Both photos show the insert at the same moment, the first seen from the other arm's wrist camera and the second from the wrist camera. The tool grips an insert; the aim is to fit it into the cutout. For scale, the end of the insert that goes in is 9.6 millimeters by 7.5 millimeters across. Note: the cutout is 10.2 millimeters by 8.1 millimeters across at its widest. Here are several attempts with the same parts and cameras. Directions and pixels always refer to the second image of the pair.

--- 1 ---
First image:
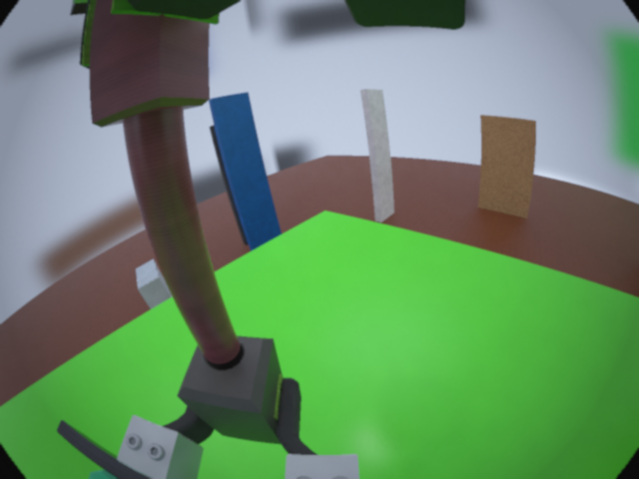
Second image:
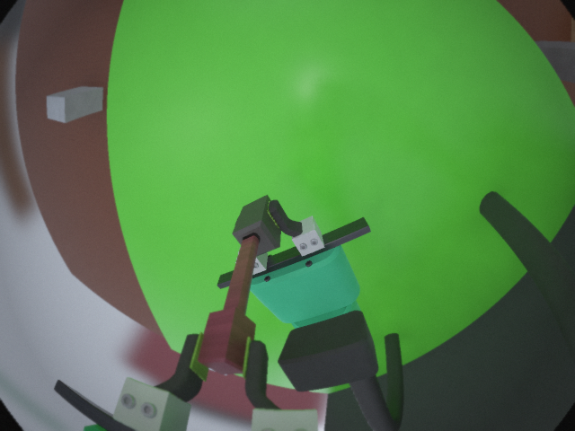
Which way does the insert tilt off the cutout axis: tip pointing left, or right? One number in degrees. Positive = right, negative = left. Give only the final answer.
0
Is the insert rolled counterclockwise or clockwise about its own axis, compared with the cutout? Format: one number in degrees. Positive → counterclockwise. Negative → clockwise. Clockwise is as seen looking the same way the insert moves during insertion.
0
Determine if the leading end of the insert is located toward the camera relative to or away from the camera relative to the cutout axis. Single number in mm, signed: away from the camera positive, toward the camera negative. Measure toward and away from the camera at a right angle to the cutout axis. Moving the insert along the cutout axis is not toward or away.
0
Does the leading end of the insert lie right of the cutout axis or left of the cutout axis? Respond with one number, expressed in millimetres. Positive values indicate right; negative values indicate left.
0
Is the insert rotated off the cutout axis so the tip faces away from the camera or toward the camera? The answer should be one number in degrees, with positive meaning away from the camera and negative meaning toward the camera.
-1
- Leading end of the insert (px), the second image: x=250, y=241

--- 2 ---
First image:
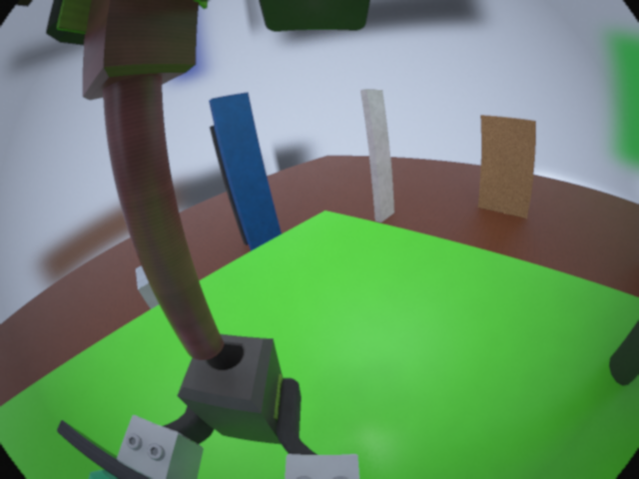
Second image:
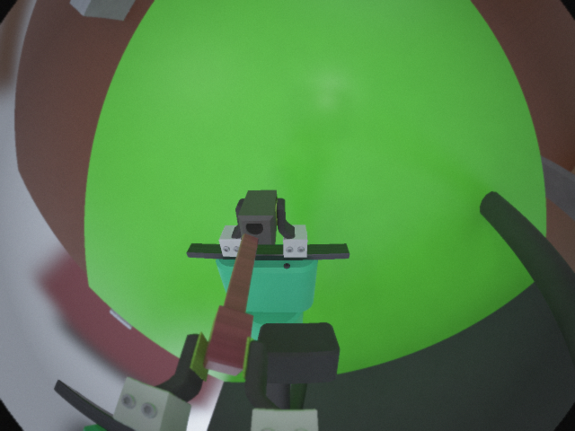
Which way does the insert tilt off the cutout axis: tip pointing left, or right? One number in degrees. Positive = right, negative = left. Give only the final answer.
0
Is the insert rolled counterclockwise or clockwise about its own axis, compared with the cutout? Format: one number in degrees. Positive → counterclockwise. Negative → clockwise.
-25
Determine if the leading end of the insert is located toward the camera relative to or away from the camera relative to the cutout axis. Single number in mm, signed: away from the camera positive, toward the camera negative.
+3
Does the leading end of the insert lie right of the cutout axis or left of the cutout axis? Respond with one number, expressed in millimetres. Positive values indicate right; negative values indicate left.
-1
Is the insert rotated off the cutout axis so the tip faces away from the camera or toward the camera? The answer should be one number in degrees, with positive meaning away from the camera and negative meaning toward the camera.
0
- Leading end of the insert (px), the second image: x=250, y=239

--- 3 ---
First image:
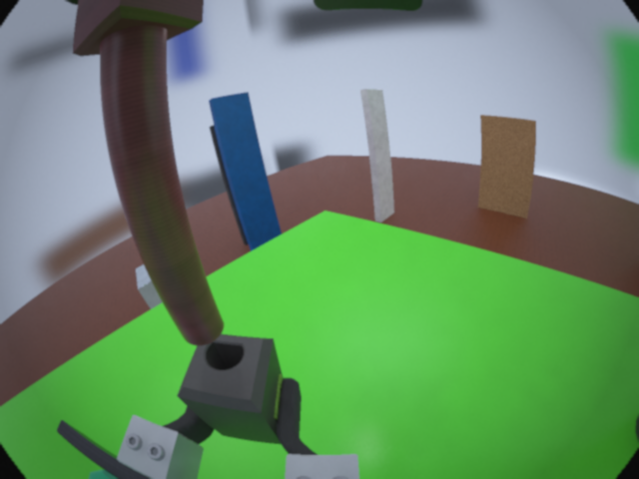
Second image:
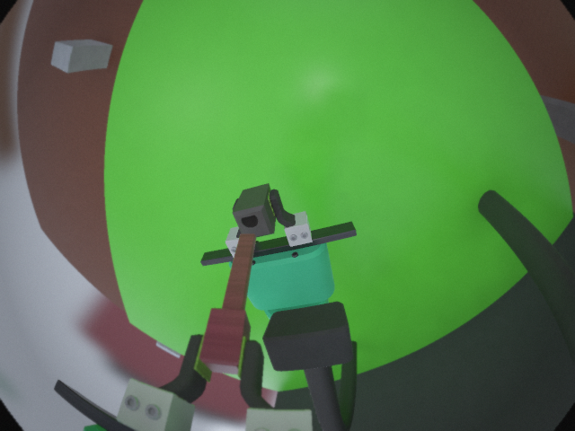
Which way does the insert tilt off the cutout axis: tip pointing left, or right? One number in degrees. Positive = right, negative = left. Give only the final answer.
-1
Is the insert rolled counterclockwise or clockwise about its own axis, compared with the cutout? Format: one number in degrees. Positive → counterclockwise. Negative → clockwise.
-14
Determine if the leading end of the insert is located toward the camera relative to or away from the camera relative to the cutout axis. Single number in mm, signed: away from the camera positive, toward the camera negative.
+2
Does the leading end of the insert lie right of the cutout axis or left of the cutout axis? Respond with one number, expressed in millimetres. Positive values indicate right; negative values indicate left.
+2
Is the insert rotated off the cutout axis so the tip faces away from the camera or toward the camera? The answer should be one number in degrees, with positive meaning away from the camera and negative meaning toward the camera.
-2
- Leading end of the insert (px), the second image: x=247, y=237
